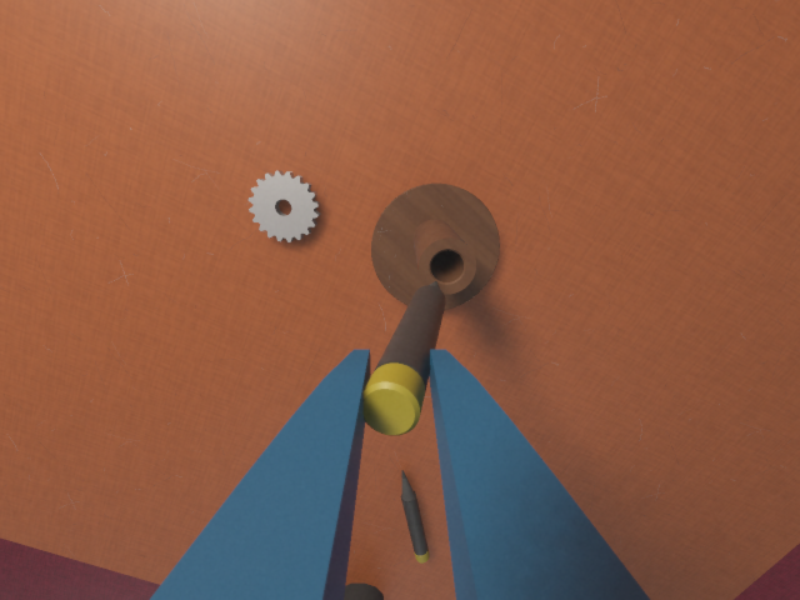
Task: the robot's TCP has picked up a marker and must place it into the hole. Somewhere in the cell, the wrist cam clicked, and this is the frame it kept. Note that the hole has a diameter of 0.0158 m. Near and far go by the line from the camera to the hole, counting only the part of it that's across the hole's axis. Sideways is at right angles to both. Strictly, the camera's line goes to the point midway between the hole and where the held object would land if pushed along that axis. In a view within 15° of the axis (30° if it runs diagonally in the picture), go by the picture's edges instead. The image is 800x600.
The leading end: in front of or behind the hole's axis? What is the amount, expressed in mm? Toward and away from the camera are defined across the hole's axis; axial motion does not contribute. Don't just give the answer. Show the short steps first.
Leading end at [436, 282], hole at [447, 267]
Gap along the axis ≈ 0.3 mm
Pushed straight in, it lands at [436, 282]
Its miss has a component of 9.7 px away from the viewer
Scale that way ≈ 2.01 px/mm
Offset = 9.7 / 2.01 = 4.8 mm
Answer: behind, 4.8 mm
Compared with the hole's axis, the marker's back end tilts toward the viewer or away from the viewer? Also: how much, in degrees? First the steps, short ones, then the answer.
Leading end at [436, 282]
50 mm back along its center line: [422, 320]
If it were straight, that would be at [449, 324]
The difference has a component of 12.4 px toward the viewer
At about 2.65 px/mm, that's 12.4 / 2.65 = 4.7 mm
Its back end leans asin(4.7 / 50) = 5° that way, so its leading end points away from the viewer
Answer: toward, 5°
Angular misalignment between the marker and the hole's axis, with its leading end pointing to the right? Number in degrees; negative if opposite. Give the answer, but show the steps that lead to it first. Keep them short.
Leading end at [436, 282]
50 mm back along its center line: [422, 320]
If it were straight, that would be at [449, 324]
The difference has a component of 24.2 px to the left
At about 2.87 px/mm, that's 24.2 / 2.87 = 8.4 mm
Its back end leans asin(8.4 / 50) = 10° that way, so its leading end points to the right
Answer: 10
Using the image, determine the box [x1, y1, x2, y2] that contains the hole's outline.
[430, 250, 464, 283]
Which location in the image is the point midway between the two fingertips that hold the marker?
[399, 362]
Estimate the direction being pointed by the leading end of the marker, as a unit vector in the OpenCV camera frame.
[0.19, -0.31, 0.93]
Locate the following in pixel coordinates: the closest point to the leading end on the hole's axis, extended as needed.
[447, 267]
